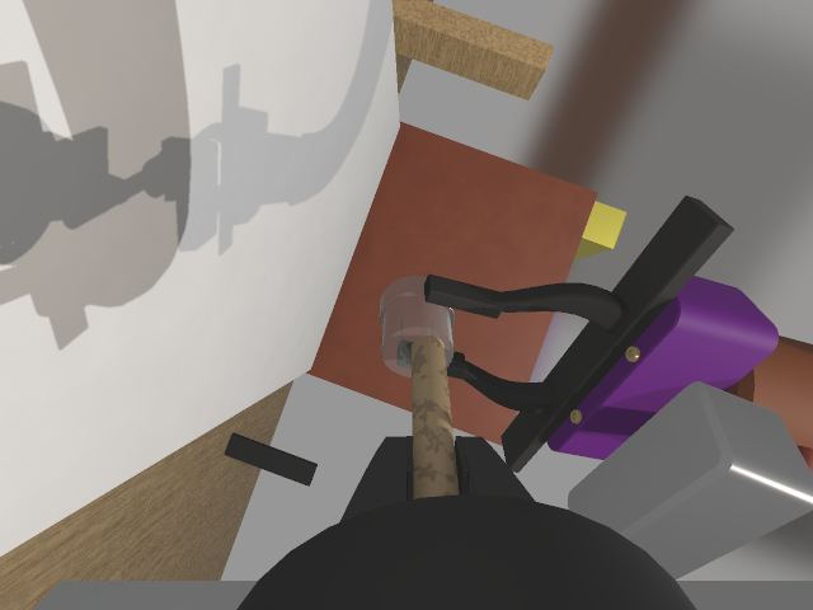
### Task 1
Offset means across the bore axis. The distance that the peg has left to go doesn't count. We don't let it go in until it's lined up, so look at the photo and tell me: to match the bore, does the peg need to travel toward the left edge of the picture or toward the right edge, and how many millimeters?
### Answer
Toward the left edge, 3.2 mm
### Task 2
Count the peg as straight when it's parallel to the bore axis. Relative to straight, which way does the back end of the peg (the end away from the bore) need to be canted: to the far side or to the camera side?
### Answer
Far side
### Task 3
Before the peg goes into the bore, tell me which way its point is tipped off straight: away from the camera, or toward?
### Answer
Away
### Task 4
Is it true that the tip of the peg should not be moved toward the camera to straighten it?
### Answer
No
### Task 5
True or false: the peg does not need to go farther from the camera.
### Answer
False
